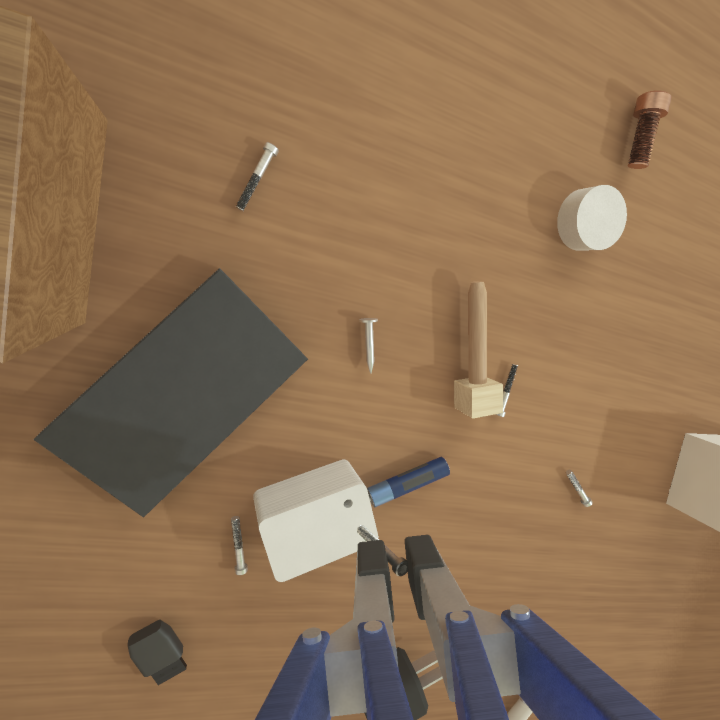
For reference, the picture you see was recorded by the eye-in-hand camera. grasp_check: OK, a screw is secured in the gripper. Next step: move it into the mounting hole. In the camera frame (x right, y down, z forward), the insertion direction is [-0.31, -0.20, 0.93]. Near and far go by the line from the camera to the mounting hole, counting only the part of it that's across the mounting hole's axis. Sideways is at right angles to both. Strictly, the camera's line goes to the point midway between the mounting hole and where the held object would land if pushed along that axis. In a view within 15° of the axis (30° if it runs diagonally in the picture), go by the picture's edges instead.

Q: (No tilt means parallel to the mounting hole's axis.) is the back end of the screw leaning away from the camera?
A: yes
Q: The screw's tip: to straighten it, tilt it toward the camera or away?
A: Away, by 7°.
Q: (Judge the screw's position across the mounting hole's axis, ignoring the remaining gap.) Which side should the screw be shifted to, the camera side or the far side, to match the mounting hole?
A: The camera side, 2.1 mm.
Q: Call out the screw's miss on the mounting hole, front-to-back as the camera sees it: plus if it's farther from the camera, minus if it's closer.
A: +2.1 mm
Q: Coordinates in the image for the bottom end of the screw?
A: [360, 529]
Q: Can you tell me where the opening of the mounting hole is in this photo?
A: [348, 503]
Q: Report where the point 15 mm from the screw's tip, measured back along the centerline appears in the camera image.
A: [381, 548]
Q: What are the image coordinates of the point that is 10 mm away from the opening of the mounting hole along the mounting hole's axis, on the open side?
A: [354, 515]
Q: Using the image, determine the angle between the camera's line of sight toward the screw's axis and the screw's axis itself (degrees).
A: 45
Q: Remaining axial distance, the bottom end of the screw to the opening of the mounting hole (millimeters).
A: 17.4 mm
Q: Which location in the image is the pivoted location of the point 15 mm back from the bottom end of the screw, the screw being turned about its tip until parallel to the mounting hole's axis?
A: [372, 550]
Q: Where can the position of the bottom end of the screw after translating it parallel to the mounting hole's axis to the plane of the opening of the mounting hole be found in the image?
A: [348, 508]
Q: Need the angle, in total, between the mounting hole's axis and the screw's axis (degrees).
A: 14
